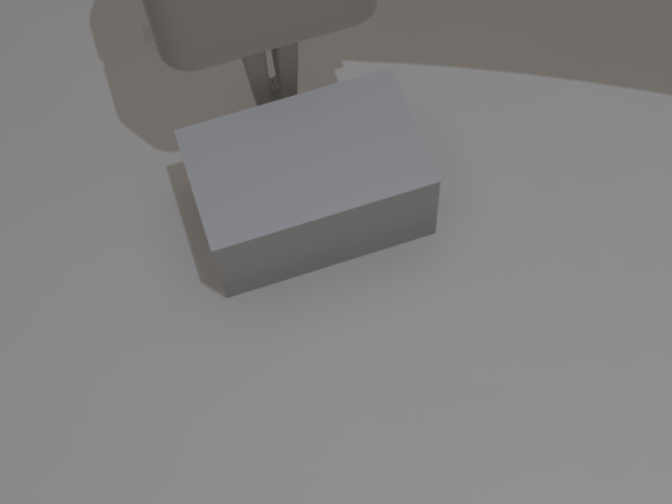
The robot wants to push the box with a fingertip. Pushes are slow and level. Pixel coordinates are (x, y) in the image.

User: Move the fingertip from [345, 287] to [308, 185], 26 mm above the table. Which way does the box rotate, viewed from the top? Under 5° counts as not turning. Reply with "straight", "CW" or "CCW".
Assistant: straight
